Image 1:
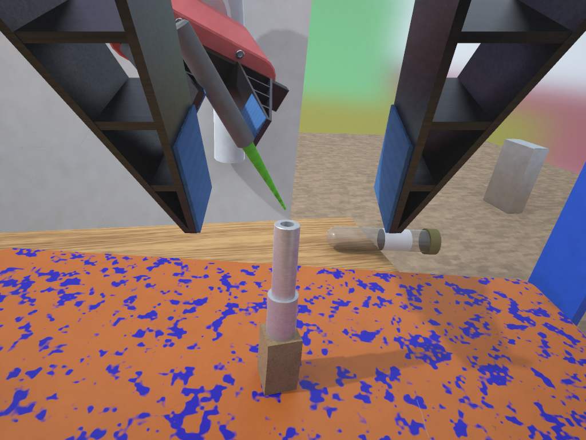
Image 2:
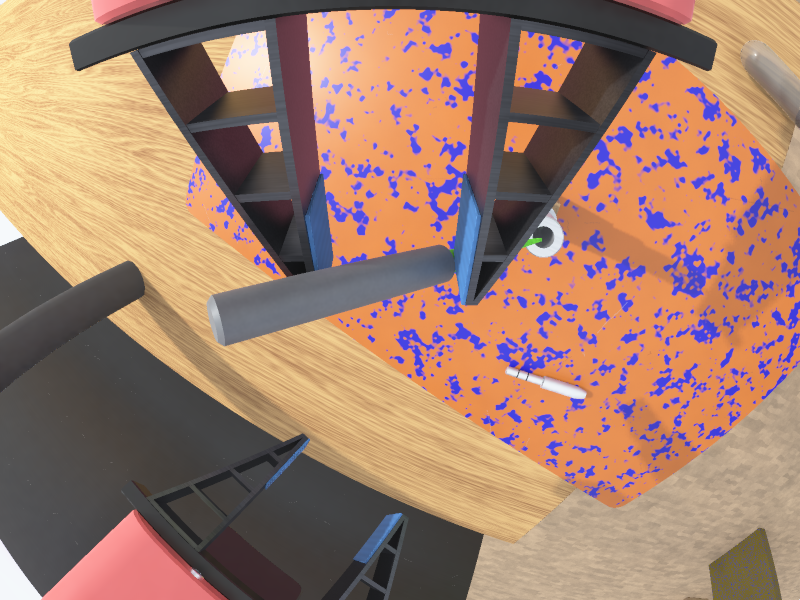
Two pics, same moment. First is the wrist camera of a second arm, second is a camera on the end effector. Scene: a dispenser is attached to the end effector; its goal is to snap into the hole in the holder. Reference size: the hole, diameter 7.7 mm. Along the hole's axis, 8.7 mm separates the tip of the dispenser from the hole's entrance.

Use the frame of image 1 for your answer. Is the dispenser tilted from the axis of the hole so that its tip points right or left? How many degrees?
right, 26°
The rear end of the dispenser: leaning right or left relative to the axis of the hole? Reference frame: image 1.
left
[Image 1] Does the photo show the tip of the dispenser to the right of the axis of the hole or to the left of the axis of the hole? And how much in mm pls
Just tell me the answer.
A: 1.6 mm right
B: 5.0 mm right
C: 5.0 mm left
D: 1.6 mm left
D
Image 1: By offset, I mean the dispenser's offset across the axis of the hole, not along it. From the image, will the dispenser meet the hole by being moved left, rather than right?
No
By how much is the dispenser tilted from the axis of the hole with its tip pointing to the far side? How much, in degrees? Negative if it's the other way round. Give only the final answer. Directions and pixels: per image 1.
23
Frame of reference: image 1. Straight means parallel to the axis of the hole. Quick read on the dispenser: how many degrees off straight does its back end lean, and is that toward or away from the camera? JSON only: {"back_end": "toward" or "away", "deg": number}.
{"back_end": "toward", "deg": 23}
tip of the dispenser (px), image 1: [285, 209]
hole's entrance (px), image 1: [287, 224]
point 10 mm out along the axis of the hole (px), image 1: [288, 206]
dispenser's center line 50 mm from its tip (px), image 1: [239, 131]
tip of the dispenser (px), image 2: [540, 239]
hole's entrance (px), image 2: [543, 237]
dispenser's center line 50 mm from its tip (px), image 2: [424, 267]
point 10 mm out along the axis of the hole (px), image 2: [545, 242]
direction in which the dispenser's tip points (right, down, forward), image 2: [0.80, -0.22, 0.56]
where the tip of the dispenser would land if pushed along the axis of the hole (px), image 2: [539, 235]
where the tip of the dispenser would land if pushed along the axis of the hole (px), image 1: [284, 224]
